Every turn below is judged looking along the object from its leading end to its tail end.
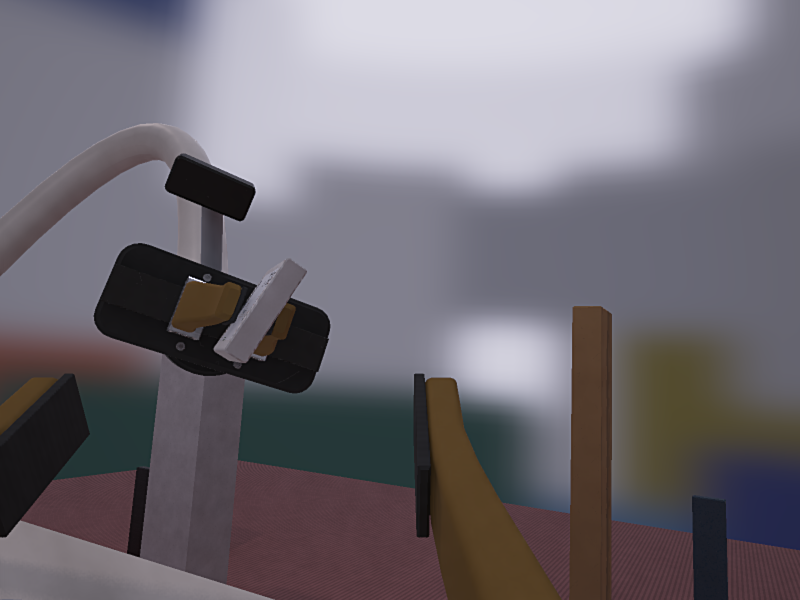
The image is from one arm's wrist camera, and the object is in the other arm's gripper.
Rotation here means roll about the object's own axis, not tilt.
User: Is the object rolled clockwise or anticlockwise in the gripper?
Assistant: clockwise
